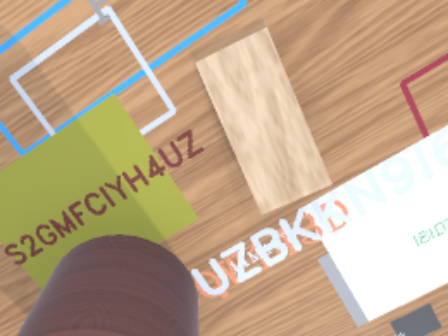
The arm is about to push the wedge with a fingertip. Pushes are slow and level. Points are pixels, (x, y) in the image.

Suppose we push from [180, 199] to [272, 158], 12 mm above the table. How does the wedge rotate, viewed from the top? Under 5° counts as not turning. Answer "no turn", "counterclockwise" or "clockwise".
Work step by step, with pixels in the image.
In the image, it goes mostly right.
The center of mass is at [270, 139].
The push's line passes below the center of mass.
Pushing right, below the center of mass, turns it counterclockwise.
Answer: counterclockwise
